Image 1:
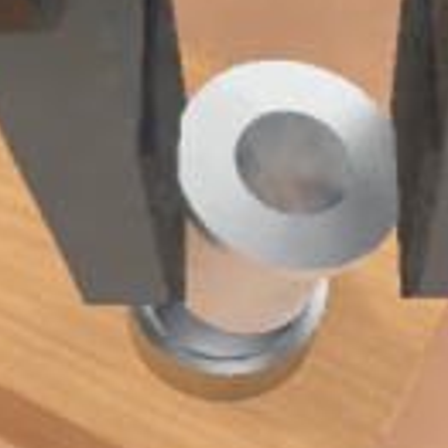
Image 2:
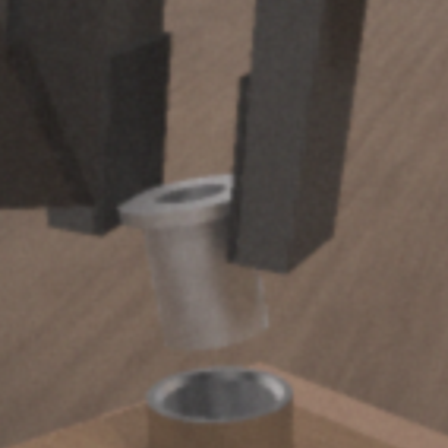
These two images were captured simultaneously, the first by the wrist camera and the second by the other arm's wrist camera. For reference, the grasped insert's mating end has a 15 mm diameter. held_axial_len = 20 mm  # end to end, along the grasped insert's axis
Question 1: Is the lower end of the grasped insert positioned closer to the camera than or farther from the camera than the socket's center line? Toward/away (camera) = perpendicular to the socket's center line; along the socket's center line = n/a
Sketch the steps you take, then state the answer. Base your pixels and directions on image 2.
Image 2: leading end at (216, 331), socket at (219, 393)
Image 1: leading end at (241, 262), socket at (226, 280)
Let g be the gap along the axis, d the offset away from image 2's camera, and s the offset to the right in image 2
s ≈ -0.2 mm
In image 2 it looks 8.6 mm out along the axis: 0.93 g + 0.37 d = 8.6
In image 1 it looks 1.9 mm out along the axis: 0.42 g - 0.78 d - 0.46 s = 1.9
Solving: g = 8.4 mm, d = 2.2 mm
Answer: Farther

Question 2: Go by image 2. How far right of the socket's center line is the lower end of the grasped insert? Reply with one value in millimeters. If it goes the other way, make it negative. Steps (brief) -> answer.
Leading end at (216, 331), socket at (219, 393)
Gap along the axis ≈ 8.4 mm
Pushed straight in, it lands at (218, 388)
Its miss has a component of 1.3 px left
Scale that way ≈ 7.08 px/mm
Offset = 1.3 / 7.08 = 0.2 mm
Answer: -0.2

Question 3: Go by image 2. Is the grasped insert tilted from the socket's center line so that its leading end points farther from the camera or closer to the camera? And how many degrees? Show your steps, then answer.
Leading end at (216, 331)
20 mm back along its center line: (190, 194)
If it were straight, that would be at (212, 194)
The difference has a component of 2.1 px farther from the camera
At about 1.89 px/mm, that's 2.1 / 1.89 = 1.1 mm
Its upper end leans asin(1.1 / 20) = 3° that way, so its leading end points closer to the camera
Answer: 3° closer

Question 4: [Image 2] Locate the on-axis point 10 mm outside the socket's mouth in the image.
(217, 326)

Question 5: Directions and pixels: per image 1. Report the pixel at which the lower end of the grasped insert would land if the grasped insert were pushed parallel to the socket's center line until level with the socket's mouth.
(236, 297)

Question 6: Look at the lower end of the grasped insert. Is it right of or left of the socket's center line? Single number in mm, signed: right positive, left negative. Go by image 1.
1.2

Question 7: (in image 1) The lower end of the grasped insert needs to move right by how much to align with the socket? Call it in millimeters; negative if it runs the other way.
-1.2
